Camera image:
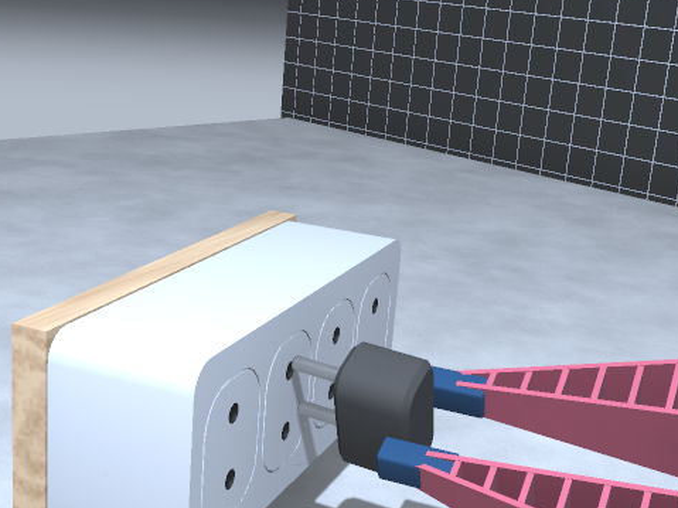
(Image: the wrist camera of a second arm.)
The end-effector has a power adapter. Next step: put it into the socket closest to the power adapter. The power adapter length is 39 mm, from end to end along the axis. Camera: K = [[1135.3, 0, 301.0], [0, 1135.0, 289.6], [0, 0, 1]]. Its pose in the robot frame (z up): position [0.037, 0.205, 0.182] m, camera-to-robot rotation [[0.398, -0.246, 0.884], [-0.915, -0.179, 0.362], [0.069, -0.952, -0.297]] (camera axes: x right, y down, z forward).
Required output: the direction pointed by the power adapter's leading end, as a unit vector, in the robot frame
[0.05, 1.00, 0.06]
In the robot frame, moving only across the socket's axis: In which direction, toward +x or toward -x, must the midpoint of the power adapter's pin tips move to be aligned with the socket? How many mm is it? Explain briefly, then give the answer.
Move toward the bottom of the picture ≈ 5.3 mm, along [-0.41, 0.00, -0.91]
Move away from the viewer ≈ -3.0 mm, along [0.91, 0.00, -0.41]
x: 5.3 × -0.41 + -3.0 × 0.91 = -4.9 mm
Answer: 4.9 mm -x
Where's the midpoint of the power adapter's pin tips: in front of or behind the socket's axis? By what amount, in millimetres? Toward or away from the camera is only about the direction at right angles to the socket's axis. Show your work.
Leading end at [297, 384], socket at [287, 401]
Gap along the axis ≈ 0.6 mm
Pushed straight in, it lands at [295, 384]
Its miss has a component of 3.6 px away from the viewer
Scale that way ≈ 1.21 px/mm
Offset = 3.6 / 1.21 = 3.0 mm
Answer: 3.0 mm behind
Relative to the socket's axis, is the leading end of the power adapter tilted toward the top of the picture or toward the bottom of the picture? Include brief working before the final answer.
Leading end at [297, 384]
30 mm back along its center line: [391, 414]
If it were straight, that would be at [393, 406]
The difference has a component of 7.6 px toward the bottom of the picture
At about 3.54 px/mm, that's 7.6 / 3.54 = 2.1 mm
Its rear end leans asin(2.1 / 30) = 4° that way, so its leading end points toward the top of the picture
Answer: up
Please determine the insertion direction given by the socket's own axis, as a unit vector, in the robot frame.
[0.00, 1.00, 0.00]
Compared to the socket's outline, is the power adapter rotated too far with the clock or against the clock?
against
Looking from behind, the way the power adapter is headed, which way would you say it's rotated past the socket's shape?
Counterclockwise.
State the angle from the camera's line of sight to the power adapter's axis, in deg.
68
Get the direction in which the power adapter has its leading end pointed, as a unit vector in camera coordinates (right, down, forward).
[-0.89, -0.25, 0.39]
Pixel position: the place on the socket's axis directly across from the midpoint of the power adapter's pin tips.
[289, 401]
